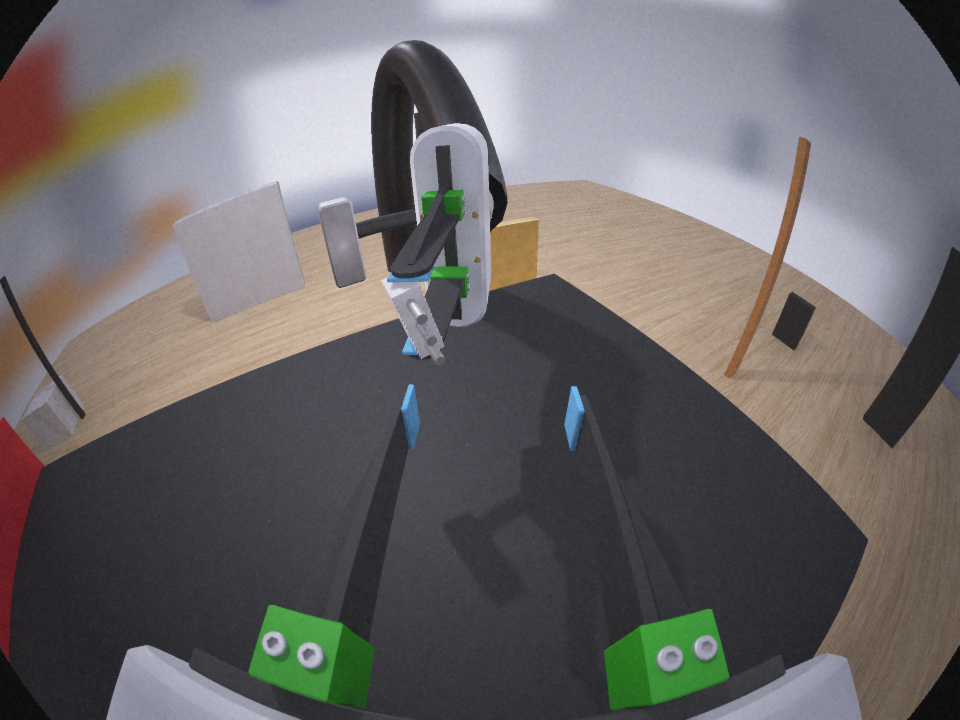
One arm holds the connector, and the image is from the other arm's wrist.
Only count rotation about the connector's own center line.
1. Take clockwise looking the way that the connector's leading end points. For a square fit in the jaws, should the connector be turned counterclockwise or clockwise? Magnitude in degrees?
Counterclockwise, 12.1°
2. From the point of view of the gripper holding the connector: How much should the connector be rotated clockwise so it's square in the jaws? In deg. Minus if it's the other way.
-12.1
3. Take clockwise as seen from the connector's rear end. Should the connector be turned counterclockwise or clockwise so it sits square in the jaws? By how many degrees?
Counterclockwise, 12.1°
